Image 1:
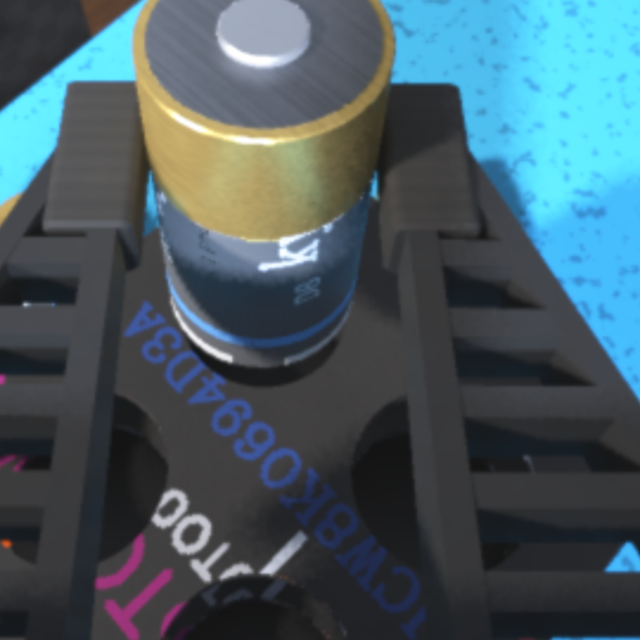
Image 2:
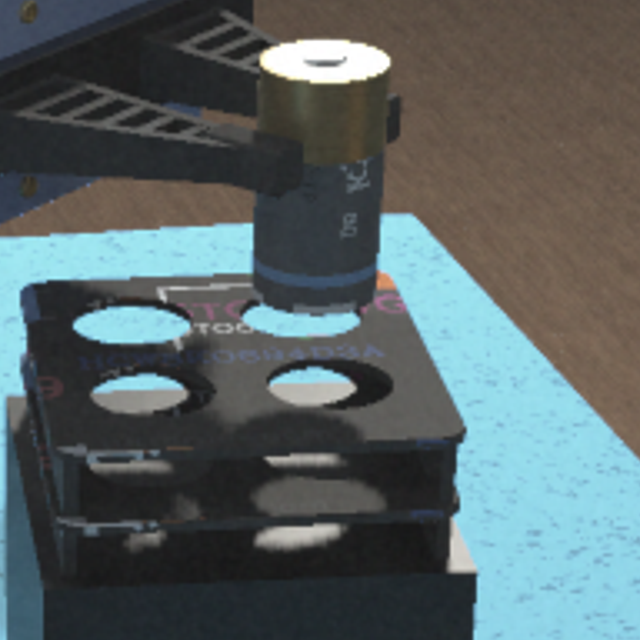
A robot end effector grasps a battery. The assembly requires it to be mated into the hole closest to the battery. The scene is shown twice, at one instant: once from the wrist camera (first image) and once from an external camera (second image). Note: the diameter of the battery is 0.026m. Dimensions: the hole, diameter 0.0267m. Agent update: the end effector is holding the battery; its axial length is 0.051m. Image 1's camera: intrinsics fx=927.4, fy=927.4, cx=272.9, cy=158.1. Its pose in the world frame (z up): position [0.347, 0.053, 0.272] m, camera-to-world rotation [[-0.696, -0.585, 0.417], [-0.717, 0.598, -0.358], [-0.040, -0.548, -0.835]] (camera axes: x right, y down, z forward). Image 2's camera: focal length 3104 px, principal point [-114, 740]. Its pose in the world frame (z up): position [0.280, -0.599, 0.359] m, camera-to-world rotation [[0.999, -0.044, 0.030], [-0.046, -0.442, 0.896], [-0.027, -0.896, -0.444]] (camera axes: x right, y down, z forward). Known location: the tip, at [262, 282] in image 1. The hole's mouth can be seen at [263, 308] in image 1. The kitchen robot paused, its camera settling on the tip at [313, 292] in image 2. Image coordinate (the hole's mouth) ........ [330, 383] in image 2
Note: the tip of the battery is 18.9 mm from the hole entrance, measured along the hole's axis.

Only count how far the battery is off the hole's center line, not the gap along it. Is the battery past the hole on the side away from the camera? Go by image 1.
No
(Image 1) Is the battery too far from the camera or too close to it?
Too close to the camera, by 5.4 mm.
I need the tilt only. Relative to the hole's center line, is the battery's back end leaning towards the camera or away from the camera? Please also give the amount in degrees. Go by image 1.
0°
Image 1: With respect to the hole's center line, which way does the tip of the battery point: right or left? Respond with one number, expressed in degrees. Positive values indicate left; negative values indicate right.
0
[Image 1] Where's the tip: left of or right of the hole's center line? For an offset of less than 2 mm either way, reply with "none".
none
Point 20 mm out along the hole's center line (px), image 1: [264, 244]
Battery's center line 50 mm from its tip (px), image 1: [263, 35]
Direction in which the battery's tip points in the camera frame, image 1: [-0.01, 0.59, 0.81]
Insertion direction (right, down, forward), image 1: [-0.01, 0.59, 0.81]
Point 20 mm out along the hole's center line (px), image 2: [334, 294]
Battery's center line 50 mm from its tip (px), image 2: [325, 59]
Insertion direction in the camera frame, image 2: [0.02, 0.86, 0.51]
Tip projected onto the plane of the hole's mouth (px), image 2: [309, 376]
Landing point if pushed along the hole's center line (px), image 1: [261, 339]
